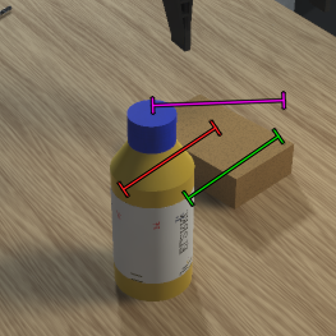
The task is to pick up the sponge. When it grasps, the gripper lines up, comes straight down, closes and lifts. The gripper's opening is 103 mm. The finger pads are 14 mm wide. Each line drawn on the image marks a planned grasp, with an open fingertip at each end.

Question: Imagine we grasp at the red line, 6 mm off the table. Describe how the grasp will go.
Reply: A finger hits the sponge on the way in.
